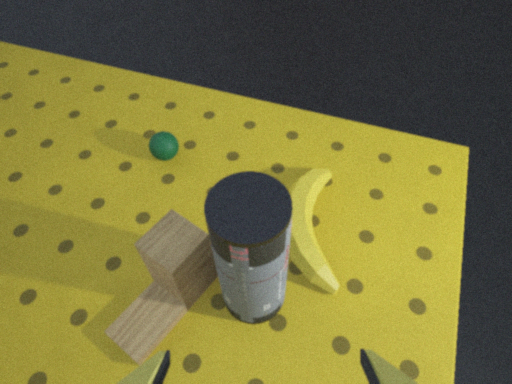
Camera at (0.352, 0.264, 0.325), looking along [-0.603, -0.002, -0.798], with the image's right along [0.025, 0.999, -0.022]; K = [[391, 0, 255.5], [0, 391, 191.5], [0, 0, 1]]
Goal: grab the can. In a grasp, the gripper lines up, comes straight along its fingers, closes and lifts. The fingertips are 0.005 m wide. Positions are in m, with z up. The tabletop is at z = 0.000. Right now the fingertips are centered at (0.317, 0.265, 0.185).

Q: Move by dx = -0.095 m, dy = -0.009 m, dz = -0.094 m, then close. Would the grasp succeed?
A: Yes
